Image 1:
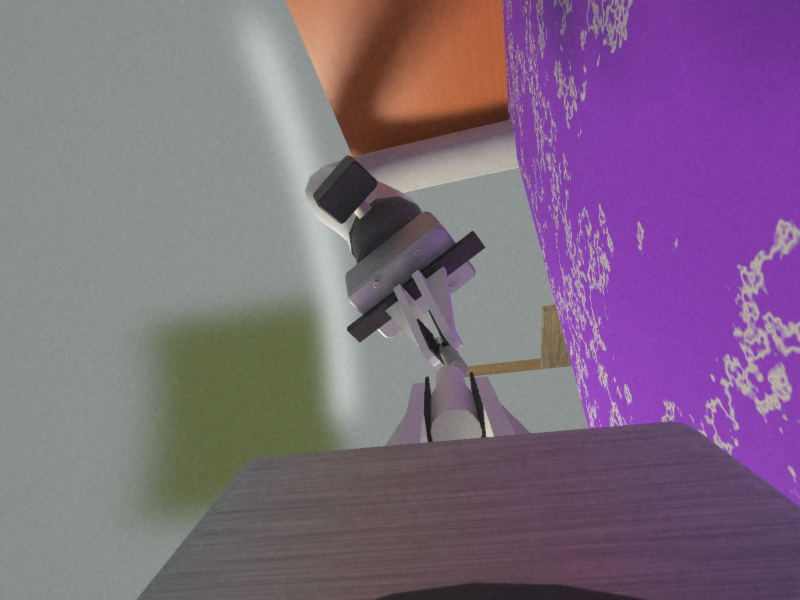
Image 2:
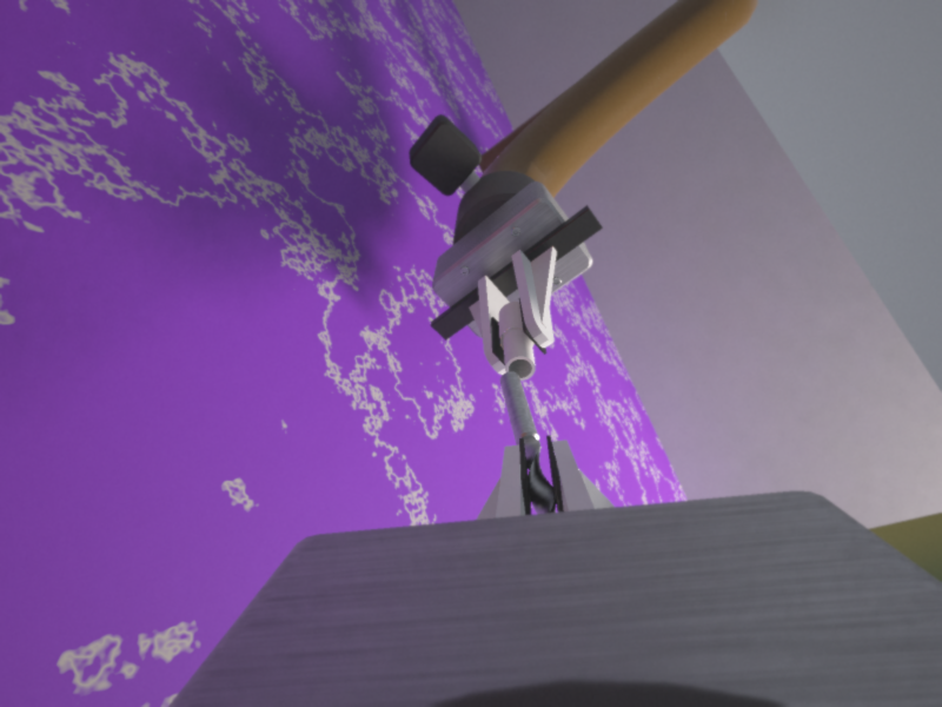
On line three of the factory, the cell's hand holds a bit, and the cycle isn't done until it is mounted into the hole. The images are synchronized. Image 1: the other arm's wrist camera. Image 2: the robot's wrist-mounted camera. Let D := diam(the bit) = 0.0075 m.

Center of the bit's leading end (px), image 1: (458, 369)
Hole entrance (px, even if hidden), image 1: (449, 379)
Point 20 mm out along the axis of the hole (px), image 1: (447, 362)
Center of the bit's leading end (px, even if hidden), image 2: (509, 378)
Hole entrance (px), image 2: (520, 368)
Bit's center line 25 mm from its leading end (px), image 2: (522, 424)
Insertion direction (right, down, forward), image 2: [0.01, -0.55, 0.84]
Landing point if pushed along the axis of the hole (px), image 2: (508, 371)
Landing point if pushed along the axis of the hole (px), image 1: (459, 373)
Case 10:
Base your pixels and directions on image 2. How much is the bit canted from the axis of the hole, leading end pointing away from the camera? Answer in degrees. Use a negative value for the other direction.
-1.4
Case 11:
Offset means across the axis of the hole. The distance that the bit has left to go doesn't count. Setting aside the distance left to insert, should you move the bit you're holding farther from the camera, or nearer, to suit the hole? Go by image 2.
Nearer
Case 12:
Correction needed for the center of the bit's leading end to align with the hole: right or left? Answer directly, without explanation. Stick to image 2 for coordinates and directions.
Right
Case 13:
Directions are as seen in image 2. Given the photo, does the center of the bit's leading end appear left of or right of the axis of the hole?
Left
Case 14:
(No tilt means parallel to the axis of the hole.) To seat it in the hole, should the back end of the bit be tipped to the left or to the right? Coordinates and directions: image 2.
left
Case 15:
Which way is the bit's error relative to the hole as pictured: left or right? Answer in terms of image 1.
Right
